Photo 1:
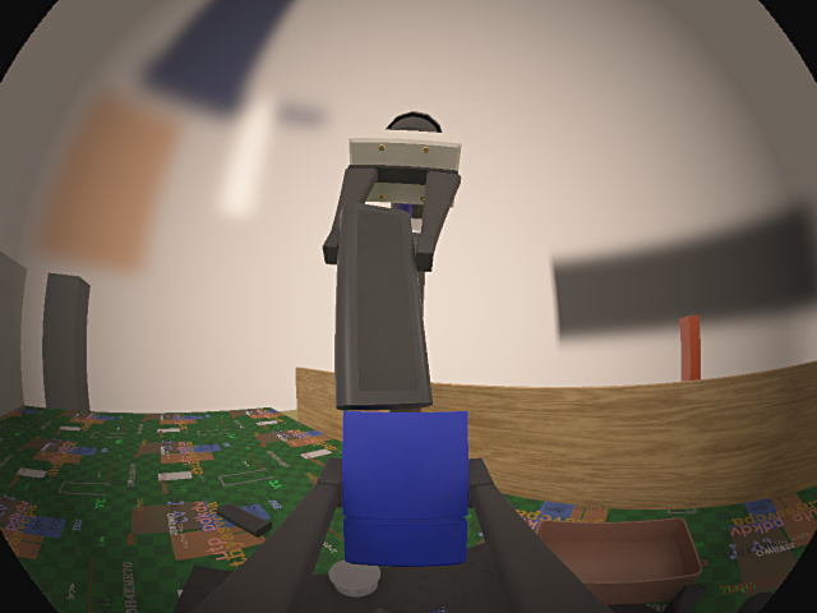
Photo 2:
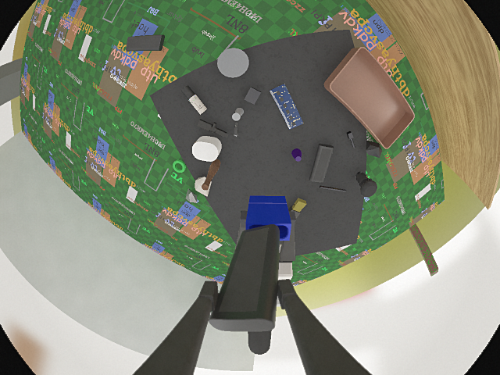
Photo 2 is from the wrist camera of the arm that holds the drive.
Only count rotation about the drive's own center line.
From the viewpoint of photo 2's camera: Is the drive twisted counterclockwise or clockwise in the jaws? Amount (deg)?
counterclockwise, 19°

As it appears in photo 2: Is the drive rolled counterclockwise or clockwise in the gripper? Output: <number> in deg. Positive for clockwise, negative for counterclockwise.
-19
